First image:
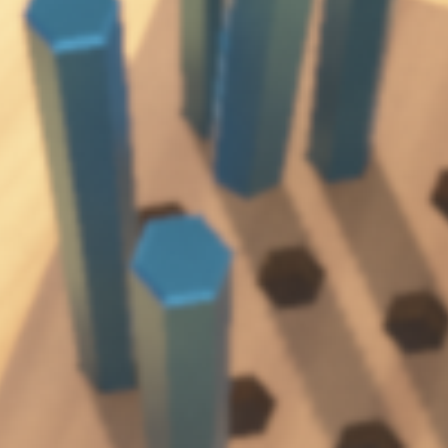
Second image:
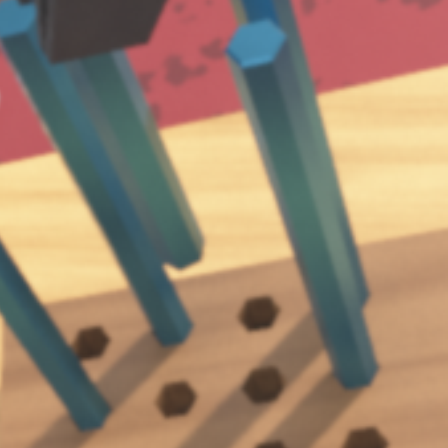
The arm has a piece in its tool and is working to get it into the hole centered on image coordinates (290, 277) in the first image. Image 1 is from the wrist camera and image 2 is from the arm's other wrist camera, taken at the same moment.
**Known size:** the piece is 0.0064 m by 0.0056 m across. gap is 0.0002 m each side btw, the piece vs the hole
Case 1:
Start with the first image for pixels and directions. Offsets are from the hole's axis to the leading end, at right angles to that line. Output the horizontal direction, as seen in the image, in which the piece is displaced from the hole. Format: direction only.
left
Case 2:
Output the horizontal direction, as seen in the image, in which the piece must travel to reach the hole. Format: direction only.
right
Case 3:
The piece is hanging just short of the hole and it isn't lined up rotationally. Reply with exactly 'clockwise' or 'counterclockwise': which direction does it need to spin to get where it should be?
clockwise
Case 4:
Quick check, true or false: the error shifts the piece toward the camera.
True
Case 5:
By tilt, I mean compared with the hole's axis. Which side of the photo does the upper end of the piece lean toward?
The right.
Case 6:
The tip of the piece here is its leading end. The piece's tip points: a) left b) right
a
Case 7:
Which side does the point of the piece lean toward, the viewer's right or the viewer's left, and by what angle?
The viewer's left, 2°
